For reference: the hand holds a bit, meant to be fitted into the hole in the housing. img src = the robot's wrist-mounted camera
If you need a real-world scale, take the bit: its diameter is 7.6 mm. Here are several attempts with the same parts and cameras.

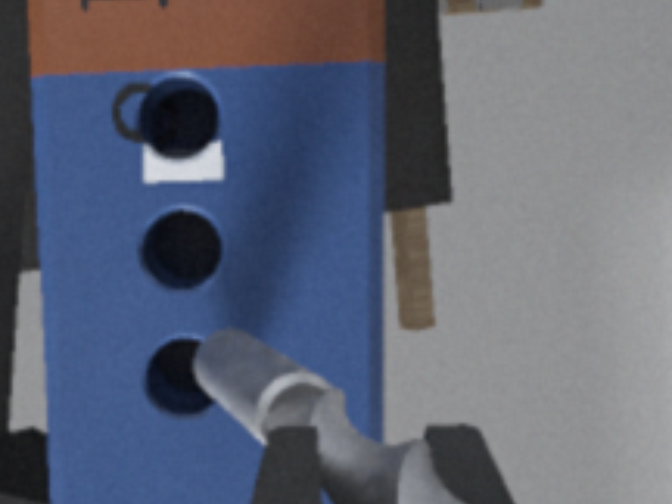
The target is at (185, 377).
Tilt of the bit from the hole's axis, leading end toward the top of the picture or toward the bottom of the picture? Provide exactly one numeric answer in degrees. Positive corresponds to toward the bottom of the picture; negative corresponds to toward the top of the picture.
-1
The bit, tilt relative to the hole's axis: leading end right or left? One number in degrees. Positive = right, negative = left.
-13
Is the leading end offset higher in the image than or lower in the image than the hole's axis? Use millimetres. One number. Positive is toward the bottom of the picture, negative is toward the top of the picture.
-2.0

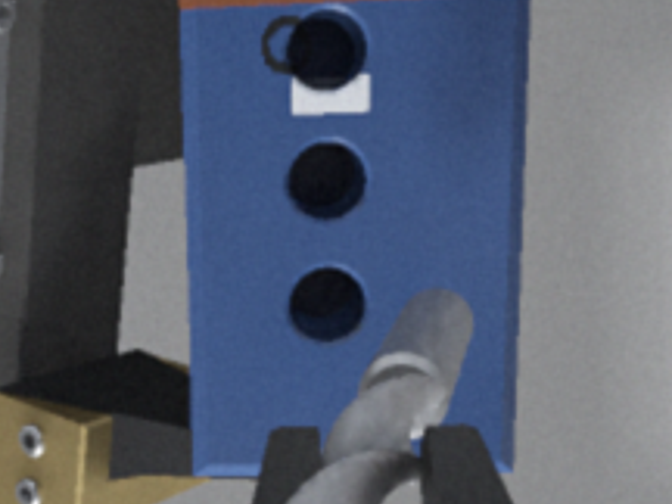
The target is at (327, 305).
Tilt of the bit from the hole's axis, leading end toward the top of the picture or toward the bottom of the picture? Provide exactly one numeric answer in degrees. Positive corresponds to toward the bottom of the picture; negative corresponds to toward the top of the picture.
-3
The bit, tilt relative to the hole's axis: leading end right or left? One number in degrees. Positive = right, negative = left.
13
